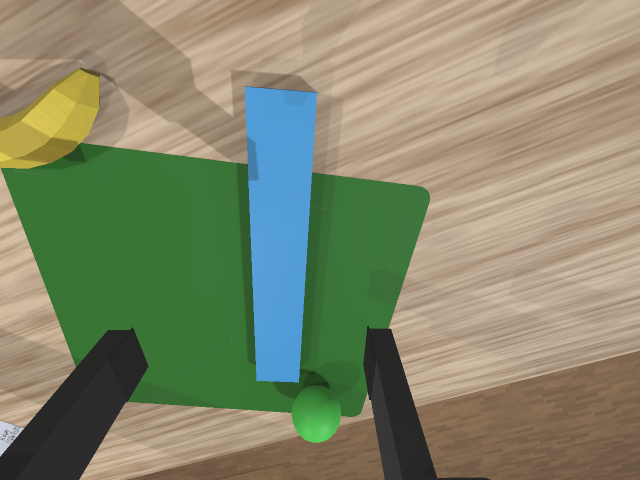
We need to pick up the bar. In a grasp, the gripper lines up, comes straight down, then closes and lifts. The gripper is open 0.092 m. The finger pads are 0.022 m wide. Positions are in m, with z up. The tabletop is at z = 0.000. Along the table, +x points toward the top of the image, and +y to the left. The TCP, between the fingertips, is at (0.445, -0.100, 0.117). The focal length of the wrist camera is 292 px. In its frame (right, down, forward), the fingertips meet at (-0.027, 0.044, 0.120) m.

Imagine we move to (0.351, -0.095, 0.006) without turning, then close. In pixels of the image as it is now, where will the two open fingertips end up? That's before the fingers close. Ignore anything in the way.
(230, 324) and (333, 323)

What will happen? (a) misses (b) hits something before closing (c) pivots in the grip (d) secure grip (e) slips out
d

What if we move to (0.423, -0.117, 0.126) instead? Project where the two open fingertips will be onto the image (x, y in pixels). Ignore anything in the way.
(185, 401) and (403, 399)

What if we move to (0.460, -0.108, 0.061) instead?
(200, 248) and (365, 247)

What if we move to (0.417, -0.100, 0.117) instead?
(159, 392) and (360, 390)
